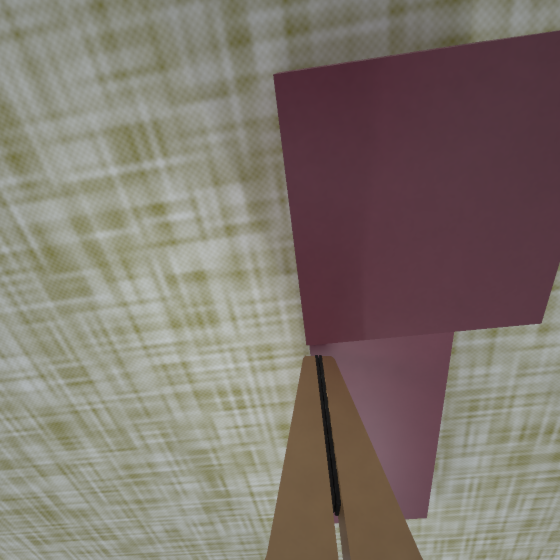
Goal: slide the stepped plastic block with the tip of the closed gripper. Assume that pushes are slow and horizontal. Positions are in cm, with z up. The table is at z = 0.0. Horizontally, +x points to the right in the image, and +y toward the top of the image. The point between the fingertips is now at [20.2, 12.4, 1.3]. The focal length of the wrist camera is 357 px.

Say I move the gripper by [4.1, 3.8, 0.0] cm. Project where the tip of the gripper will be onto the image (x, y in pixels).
[530, 224]

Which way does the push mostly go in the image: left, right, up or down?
right

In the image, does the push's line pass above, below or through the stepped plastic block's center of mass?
Through it

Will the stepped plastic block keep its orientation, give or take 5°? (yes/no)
yes
